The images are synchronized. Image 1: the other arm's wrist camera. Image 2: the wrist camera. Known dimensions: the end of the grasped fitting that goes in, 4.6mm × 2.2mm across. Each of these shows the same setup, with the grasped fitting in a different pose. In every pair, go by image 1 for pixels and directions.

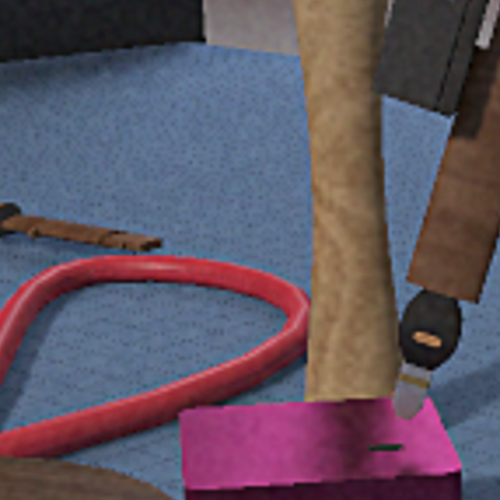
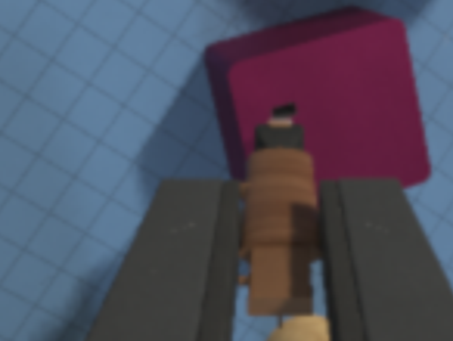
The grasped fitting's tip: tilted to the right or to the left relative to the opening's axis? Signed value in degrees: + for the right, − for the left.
-18

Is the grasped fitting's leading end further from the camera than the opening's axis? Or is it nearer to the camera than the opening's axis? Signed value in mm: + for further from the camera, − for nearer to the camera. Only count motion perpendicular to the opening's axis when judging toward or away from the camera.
0.5

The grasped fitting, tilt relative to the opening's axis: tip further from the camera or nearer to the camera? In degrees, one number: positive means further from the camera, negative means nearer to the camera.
-1

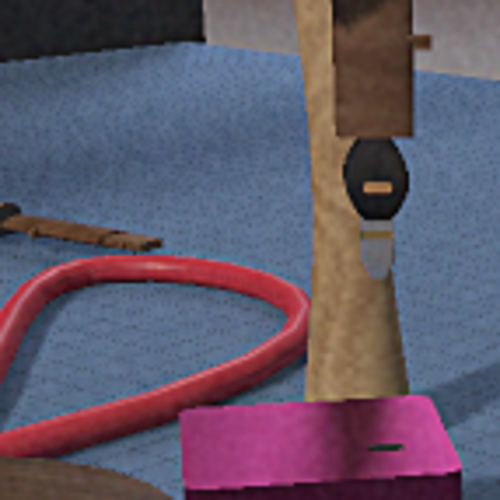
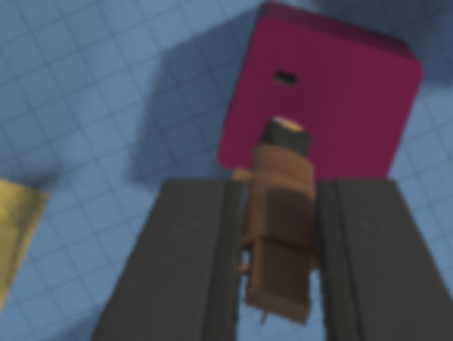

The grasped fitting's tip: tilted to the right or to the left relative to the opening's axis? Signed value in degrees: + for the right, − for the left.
-1

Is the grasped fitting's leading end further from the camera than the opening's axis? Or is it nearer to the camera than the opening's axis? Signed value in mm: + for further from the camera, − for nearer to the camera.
1.9

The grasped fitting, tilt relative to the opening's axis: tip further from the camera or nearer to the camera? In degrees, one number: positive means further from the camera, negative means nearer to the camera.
0

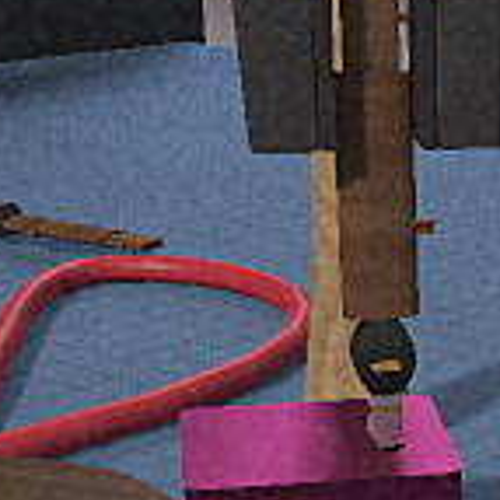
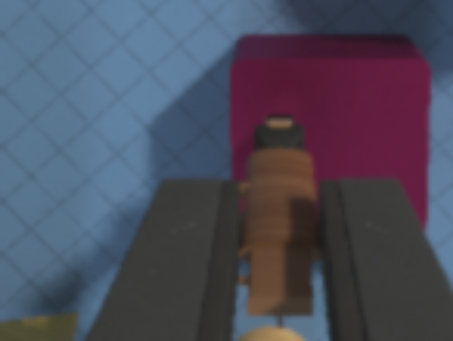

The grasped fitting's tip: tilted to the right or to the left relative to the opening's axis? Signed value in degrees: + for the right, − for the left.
0

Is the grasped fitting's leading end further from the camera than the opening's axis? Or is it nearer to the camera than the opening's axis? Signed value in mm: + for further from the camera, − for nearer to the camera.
0.0

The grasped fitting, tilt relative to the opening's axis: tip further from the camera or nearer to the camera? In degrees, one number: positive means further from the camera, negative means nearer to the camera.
0

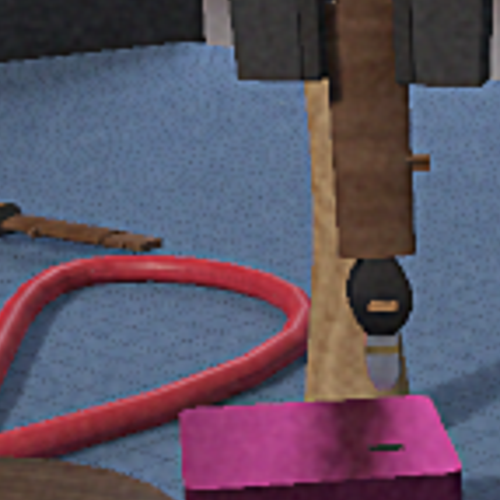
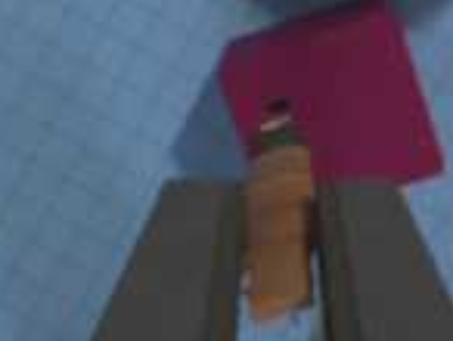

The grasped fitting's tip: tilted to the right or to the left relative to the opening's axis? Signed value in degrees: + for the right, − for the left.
1

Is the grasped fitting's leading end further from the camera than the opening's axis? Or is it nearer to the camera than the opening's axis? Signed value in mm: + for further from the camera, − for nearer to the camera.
0.1

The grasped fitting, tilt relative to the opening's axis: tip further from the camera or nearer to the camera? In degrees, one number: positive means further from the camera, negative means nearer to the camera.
0
